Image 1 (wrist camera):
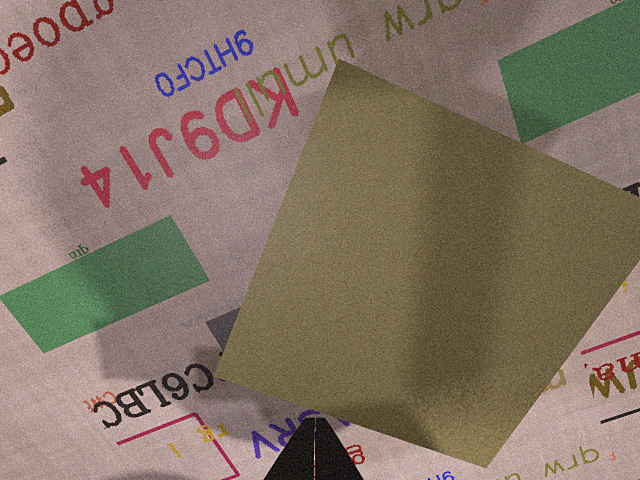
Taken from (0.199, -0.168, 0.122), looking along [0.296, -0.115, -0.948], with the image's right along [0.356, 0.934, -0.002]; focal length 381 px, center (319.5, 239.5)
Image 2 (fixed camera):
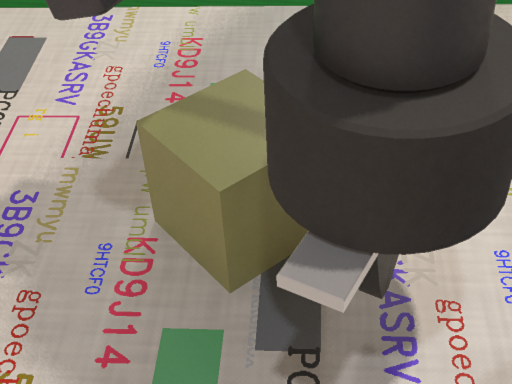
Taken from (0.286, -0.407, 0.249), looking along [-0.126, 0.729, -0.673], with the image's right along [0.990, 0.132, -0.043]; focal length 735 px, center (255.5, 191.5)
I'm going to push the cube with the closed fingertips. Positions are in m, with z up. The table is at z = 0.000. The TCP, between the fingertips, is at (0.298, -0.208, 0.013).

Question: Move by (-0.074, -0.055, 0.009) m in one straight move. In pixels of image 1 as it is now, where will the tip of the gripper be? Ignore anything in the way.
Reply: (50, 315)

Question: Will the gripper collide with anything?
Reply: No.
